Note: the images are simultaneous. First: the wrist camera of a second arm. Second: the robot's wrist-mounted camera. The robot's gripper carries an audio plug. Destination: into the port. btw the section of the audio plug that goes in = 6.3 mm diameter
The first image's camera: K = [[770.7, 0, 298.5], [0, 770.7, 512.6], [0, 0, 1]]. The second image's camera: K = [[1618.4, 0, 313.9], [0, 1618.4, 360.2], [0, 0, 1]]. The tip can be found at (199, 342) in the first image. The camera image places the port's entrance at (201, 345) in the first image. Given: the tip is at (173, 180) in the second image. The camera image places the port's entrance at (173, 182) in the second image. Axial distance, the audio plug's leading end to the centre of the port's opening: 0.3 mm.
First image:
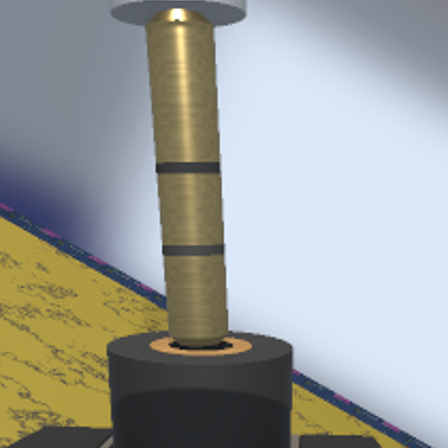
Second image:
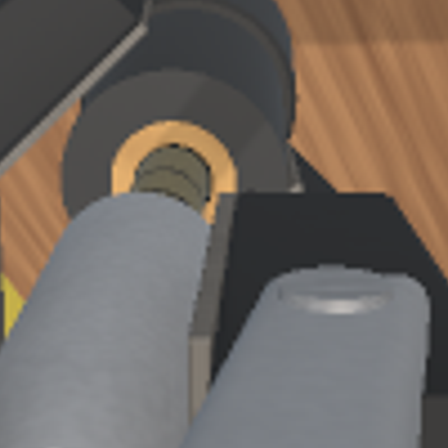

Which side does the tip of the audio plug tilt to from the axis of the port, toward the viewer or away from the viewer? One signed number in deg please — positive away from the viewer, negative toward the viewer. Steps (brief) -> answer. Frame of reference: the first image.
If it were straight, the audio plug would be seen about 80° from end-on
It's seen about 81° from end-on
Its back end leans 81 - 80 = 1° away from the viewer, so its tip points toward the viewer
Final answer: -1
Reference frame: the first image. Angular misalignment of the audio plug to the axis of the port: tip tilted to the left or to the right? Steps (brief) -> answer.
Tip at (199, 342)
20 mm back along its center line: (186, 135)
If it were straight, that would be at (195, 135)
The difference has a component of 8.9 px to the left
At about 10.39 px/mm, that's 8.9 / 10.39 = 0.9 mm
Its back end leans asin(0.9 / 20) = 3° that way, so its tip points to the right
Final answer: right
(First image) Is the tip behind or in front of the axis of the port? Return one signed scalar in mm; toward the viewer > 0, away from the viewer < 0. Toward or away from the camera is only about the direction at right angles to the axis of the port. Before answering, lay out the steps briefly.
The first image: tip at (199, 342), port at (201, 345)
The second image: tip at (173, 180), port at (173, 182)
Let g be the gap along the axis, d the offset away from the first image's camera, and s the offset to the right in the first image
s ≈ -0.2 mm
In the first image it looks 0.3 mm out along the axis: 0.98 g + 0.18 d = 0.3
In the second image it looks -0.1 mm out along the axis: 0.27 g - 0.85 d + 0.44 s = -0.1
Solving: g = 0.3 mm, d = 0.1 mm
Final answer: -0.1
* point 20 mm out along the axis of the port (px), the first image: (197, 138)
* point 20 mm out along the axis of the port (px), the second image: (160, 253)
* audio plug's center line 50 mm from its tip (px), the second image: (108, 377)
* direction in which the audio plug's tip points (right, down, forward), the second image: [-0.01, -0.33, 0.94]
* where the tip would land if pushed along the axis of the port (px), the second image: (173, 180)
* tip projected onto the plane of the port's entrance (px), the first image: (199, 345)
